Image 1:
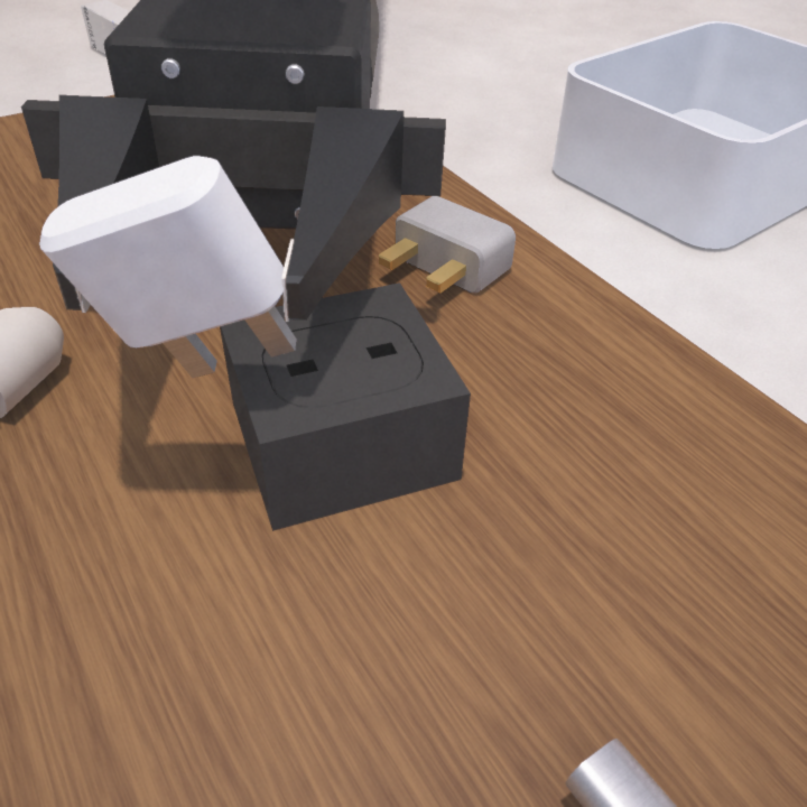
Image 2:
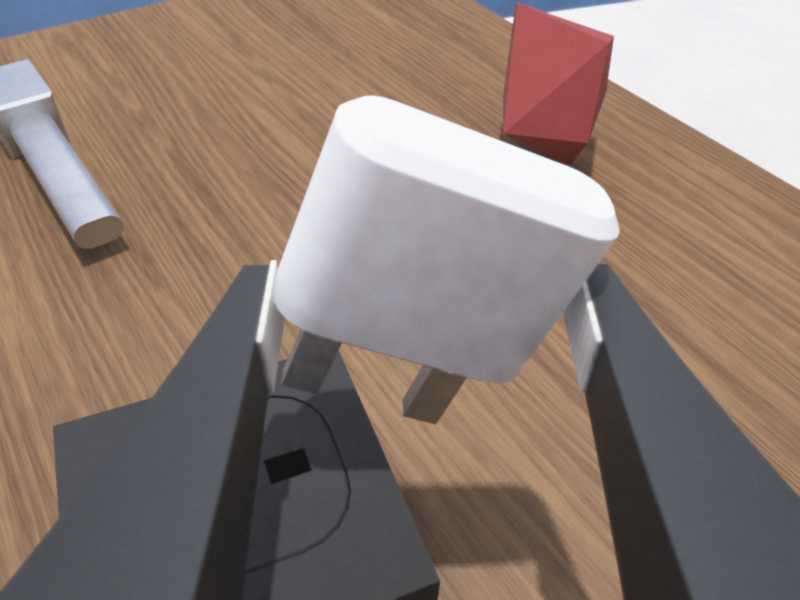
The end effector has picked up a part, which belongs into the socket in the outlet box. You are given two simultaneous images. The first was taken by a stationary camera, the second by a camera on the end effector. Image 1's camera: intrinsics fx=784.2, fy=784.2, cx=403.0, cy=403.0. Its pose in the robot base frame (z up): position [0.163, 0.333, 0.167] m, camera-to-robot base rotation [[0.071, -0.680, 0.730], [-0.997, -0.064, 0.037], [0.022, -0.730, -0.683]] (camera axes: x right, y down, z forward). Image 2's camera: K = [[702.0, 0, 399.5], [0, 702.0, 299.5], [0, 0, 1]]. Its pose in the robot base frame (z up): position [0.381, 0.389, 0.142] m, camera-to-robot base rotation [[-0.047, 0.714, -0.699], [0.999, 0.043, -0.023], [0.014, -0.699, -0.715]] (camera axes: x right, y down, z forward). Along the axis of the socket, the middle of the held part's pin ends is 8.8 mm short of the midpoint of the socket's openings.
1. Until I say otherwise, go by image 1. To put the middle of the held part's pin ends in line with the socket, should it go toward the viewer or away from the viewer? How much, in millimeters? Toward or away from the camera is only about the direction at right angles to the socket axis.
away, 8 mm
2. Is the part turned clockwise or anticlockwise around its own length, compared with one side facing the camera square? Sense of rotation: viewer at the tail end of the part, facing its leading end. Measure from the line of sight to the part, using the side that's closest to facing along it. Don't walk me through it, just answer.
clockwise
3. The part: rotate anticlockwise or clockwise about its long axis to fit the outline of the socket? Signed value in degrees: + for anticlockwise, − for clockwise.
22
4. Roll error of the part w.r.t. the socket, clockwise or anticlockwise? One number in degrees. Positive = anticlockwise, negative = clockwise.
-22
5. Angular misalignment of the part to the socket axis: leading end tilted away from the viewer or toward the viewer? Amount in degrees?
away, 3°
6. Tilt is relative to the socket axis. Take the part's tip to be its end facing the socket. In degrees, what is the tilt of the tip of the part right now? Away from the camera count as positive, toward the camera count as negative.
+3°
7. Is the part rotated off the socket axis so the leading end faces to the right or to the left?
right
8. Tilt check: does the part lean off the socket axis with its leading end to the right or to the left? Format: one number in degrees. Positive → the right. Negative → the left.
22
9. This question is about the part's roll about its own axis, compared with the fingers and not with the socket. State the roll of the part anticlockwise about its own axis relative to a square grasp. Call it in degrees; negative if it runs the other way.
1
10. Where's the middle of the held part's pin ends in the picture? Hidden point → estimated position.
(244, 360)
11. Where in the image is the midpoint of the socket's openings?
(342, 359)
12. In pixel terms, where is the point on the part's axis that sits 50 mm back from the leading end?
(122, 197)
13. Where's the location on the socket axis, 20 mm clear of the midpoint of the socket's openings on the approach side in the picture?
(339, 296)
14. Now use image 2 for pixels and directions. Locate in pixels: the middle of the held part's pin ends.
(360, 398)
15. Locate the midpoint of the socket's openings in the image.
(225, 486)
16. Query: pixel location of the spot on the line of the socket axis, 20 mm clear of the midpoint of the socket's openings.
(203, 418)
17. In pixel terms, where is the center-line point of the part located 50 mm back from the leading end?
(489, 158)
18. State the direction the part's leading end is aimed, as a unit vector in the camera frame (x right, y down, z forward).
[-0.38, 0.72, 0.58]
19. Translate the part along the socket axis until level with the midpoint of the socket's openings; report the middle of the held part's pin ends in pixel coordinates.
(361, 427)
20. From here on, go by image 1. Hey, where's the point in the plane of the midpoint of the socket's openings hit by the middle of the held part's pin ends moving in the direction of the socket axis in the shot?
(248, 386)
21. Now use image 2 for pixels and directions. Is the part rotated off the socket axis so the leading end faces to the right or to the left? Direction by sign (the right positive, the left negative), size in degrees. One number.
-22
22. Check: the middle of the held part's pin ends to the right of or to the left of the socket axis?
right
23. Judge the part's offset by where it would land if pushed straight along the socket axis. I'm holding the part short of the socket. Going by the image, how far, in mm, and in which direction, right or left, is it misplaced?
25 mm, right
